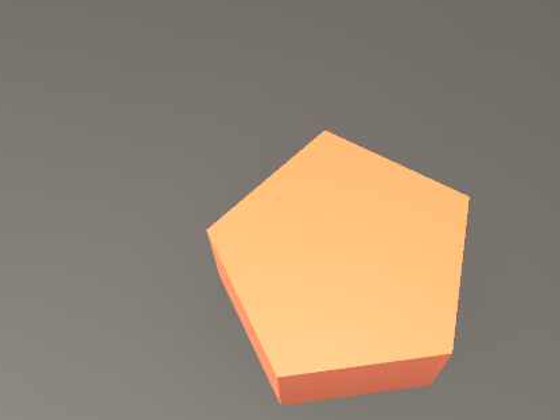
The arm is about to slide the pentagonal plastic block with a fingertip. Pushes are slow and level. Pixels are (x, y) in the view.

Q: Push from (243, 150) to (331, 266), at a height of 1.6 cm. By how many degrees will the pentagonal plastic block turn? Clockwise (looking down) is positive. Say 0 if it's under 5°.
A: 0
